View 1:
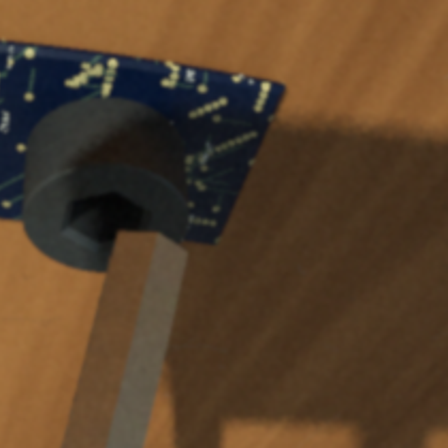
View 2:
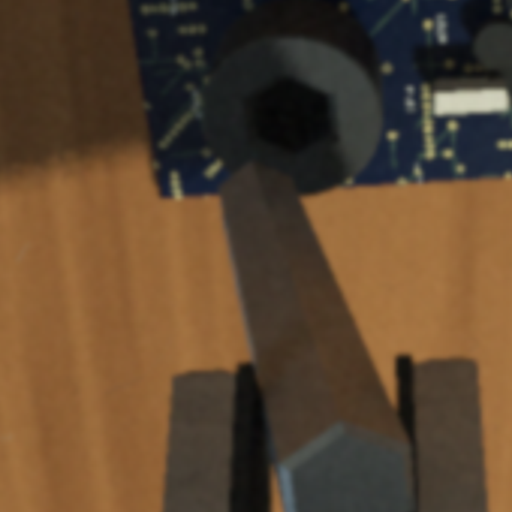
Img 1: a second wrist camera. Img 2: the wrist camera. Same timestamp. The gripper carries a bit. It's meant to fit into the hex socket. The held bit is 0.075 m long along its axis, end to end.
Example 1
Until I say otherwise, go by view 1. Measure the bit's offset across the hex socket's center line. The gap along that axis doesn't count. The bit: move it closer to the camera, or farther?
Farther
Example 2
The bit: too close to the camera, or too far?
Too close
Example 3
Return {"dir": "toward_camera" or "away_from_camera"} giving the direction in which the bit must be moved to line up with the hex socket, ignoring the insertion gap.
{"dir": "away_from_camera"}
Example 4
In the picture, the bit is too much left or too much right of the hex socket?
Too much right
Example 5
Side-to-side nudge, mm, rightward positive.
-5.5 mm
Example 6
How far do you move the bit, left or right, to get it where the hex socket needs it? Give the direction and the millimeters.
5.5 mm left
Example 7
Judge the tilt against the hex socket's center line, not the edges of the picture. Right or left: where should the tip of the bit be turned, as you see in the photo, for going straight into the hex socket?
left
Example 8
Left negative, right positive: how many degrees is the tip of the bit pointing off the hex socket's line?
13°
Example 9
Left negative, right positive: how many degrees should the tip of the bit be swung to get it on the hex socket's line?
-13°
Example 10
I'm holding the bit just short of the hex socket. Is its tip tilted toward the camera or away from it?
Toward the camera.
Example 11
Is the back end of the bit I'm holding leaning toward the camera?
No.
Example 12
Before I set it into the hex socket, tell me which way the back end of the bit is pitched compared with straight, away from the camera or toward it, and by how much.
Away from the camera by 11°
